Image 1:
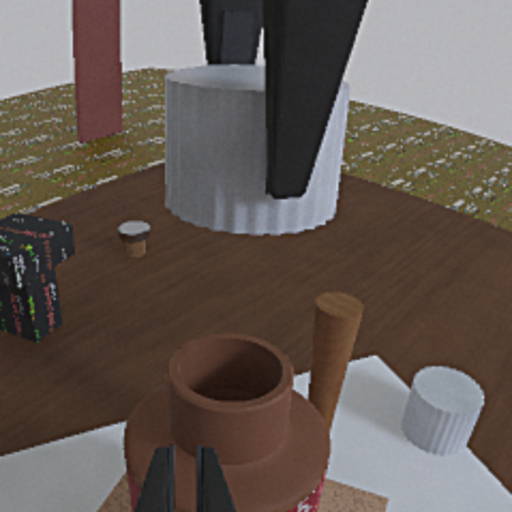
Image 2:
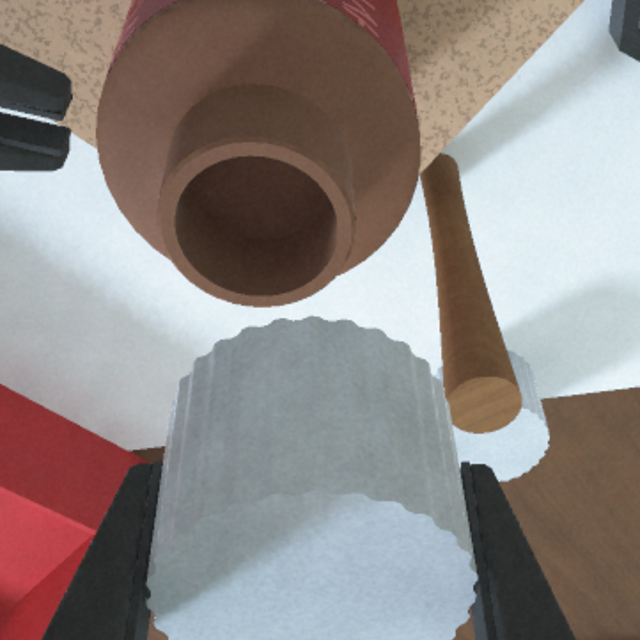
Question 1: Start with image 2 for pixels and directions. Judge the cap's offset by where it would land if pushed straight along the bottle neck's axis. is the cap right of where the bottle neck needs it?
yes
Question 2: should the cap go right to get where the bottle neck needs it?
no
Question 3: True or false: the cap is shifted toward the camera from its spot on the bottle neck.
False
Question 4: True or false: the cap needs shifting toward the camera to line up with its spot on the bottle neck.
True
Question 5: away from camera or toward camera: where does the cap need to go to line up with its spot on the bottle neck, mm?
toward camera, 5.3 mm
